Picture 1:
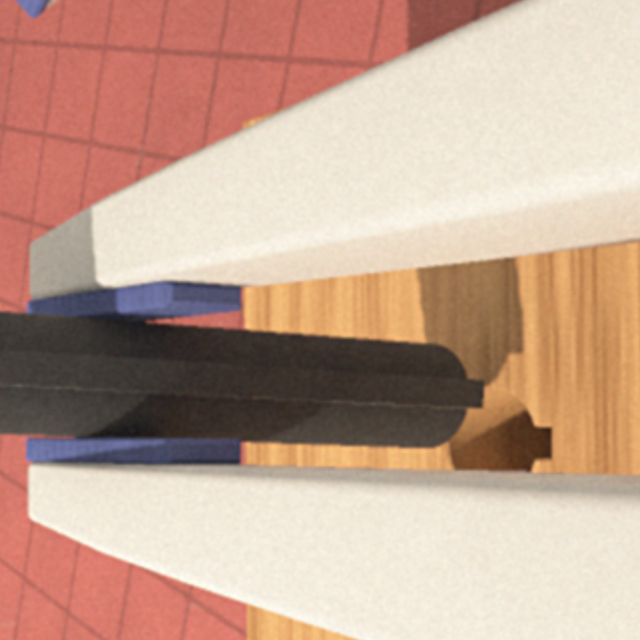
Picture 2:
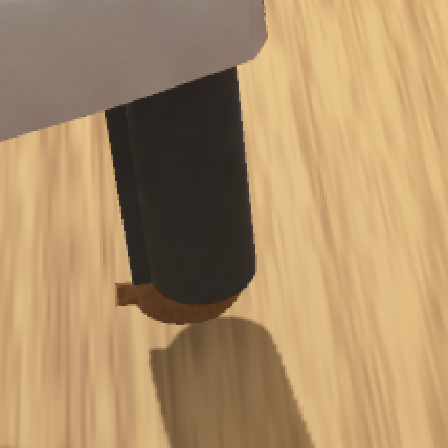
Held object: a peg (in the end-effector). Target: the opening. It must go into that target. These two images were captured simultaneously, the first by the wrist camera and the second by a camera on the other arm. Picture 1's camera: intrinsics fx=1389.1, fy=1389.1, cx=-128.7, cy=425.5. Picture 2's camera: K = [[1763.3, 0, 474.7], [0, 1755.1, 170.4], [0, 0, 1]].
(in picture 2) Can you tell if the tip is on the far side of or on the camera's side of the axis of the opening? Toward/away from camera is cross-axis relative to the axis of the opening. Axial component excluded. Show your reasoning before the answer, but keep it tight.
Picture 2: tip at [203, 268], opening at [187, 287]
Picture 1: tip at [427, 396], opening at [489, 443]
Let g be the gap along the axis, d the offset away from picture 2's camera, and s the offset to the right in picture 2
s ≈ 1.8 mm
In picture 2 it looks 1.7 mm out along the axis: 0.75 g + 0.66 d = 1.7
In picture 1 it looks -4.7 mm across the axis (down is positive): 1.0 d + 0.02 s = -4.7
Solving: g = 6.4 mm, d = -4.7 mm
Answer: camera's side
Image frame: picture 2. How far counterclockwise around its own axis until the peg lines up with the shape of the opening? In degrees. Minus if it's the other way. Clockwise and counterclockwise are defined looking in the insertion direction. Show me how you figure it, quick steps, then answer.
Across its tip, its midline runs from [141, 275] to [265, 261]
Matched to the opening, that would run from [141, 276] to [265, 261]
So it's rolled about 1° clockwise
Answer: 1
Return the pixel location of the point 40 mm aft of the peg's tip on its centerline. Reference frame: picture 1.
[89, 377]
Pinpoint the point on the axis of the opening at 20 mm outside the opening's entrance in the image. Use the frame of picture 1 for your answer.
[334, 442]
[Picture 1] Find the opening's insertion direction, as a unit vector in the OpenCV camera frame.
[0.92, 0.00, 0.40]
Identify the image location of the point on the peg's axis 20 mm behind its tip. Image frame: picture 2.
[183, 110]
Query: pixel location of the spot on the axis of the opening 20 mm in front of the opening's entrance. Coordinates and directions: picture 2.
[168, 133]
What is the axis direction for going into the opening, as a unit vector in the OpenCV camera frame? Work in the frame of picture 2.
[-0.01, 0.79, 0.61]
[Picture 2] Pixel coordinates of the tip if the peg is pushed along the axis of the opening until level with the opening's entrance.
[208, 315]
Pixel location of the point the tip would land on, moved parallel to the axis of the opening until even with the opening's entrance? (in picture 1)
[474, 396]
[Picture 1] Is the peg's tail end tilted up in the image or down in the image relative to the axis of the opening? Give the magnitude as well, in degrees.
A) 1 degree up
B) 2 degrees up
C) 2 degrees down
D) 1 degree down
B
